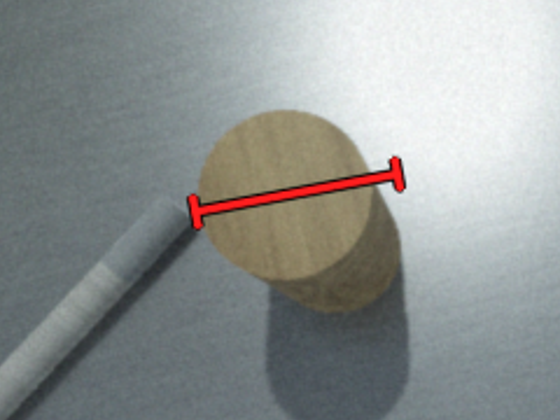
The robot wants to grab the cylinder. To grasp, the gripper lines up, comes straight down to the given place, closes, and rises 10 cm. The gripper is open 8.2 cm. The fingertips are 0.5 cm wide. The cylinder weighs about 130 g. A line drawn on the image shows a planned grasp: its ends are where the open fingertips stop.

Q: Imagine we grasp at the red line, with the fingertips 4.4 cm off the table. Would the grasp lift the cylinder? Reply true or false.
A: true
